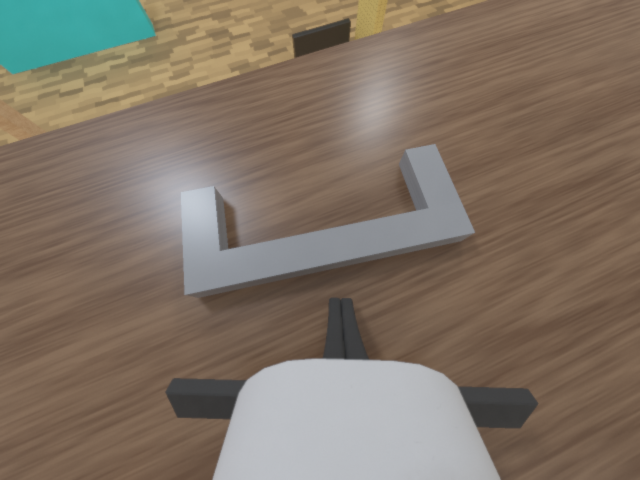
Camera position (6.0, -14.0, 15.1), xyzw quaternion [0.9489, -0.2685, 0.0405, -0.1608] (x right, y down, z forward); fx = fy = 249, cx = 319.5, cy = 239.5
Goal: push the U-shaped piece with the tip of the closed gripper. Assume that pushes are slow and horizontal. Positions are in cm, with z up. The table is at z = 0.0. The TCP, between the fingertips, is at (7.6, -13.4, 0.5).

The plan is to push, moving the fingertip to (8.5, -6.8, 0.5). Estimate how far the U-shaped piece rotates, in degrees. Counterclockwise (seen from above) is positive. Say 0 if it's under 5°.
-25

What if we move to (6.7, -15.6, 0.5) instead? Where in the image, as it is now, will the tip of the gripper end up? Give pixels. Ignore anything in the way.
(349, 345)

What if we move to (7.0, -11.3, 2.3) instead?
(311, 268)

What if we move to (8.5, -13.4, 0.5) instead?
(354, 293)

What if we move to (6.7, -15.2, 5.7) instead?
(357, 345)

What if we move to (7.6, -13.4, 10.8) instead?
(378, 249)
